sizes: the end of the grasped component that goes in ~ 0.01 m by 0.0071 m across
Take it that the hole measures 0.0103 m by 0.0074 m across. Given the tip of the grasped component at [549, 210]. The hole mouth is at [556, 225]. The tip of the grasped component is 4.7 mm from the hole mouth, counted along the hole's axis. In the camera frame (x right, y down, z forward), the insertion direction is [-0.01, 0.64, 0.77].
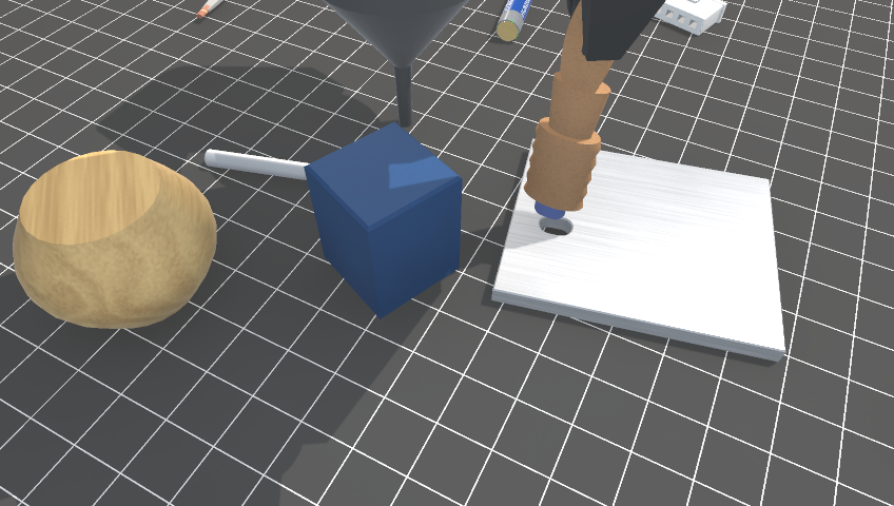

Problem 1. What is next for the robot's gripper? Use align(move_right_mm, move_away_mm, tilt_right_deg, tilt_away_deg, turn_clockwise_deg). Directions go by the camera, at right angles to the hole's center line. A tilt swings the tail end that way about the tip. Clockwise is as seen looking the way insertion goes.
align(3.0, -1.4, -2, -3, -13)

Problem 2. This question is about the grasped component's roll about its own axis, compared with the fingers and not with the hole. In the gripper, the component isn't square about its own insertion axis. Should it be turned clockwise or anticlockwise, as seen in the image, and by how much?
anticlockwise, 32°

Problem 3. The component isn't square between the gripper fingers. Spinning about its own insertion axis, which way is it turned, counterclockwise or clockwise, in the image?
clockwise

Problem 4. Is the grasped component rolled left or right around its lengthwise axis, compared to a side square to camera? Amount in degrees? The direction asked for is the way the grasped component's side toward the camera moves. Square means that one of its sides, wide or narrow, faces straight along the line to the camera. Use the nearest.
11 degrees left
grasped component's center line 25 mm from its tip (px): [565, 148]
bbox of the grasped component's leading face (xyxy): [534, 201, 564, 219]
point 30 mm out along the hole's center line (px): [571, 154]
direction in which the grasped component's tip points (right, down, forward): [-0.06, 0.66, 0.75]
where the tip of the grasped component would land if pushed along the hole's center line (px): [547, 220]
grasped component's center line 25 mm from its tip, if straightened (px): [561, 150]
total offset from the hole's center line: 0.003 m
